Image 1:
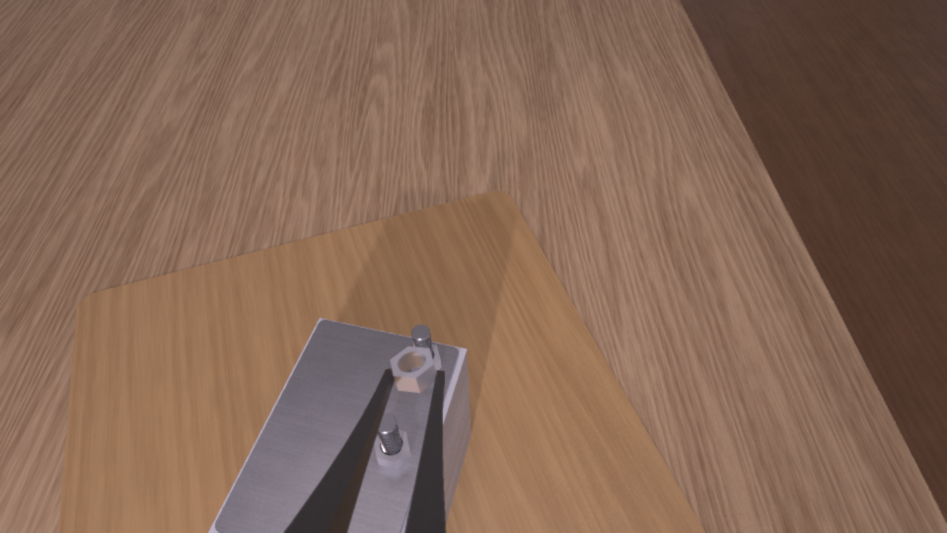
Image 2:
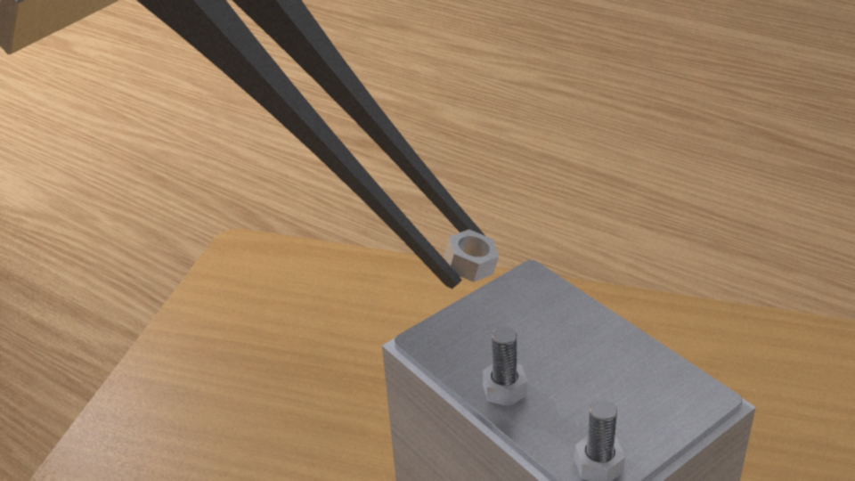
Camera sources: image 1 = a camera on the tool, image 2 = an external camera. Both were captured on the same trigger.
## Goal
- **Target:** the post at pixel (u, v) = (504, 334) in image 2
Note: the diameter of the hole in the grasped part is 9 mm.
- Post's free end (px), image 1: [385, 423]
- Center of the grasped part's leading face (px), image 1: [416, 377]
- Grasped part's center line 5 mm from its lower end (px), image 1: [413, 365]
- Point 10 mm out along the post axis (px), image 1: [382, 409]
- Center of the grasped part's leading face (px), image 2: [468, 265]
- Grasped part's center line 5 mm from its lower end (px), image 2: [472, 251]
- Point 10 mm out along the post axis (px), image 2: [504, 310]
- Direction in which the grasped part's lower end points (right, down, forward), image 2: [-0.21, 0.77, 0.61]
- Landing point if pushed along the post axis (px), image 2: [471, 358]
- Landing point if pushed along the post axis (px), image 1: [425, 429]
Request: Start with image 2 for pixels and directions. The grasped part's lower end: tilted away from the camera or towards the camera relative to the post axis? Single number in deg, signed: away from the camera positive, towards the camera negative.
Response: 0
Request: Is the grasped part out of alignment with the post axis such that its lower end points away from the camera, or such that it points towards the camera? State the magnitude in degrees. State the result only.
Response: 0°
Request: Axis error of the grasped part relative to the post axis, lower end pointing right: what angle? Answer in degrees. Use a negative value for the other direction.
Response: -15
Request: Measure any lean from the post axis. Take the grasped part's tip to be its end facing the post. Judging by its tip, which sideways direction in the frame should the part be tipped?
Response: Right
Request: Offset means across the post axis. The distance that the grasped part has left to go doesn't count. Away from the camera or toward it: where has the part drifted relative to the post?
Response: Toward it
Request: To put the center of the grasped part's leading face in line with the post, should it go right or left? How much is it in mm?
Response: Right, 10.2 mm
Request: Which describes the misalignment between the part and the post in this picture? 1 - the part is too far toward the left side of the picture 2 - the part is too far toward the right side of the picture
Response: 1
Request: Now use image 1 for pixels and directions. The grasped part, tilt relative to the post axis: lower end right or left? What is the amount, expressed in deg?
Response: Right, 4°
